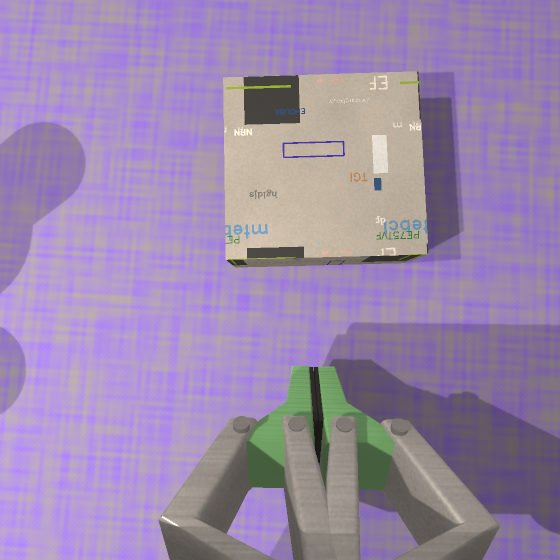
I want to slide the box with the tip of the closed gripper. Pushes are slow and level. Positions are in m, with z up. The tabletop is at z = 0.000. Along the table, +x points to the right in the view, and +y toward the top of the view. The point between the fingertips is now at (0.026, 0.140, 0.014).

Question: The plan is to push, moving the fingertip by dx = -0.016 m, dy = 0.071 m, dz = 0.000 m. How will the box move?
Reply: It slides, and turns clockwise by about 25° (seen from above).

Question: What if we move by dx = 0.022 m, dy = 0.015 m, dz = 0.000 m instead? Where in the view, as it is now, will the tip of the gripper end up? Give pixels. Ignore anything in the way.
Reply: (374, 344)
